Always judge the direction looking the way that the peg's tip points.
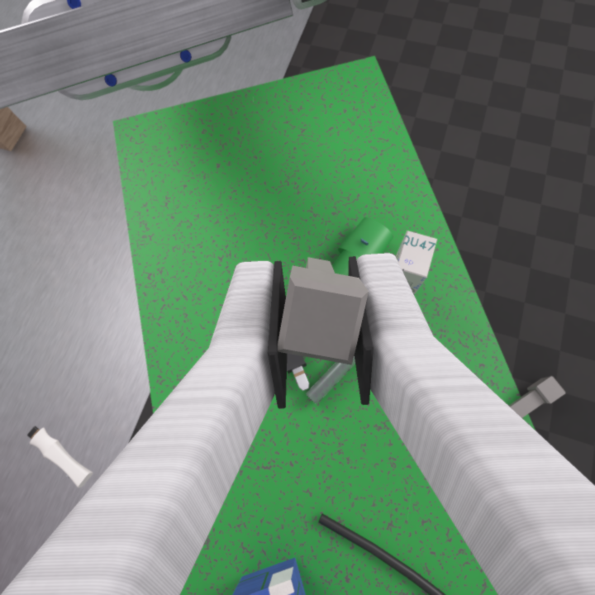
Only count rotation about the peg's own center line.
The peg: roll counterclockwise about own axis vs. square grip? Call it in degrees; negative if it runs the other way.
-14
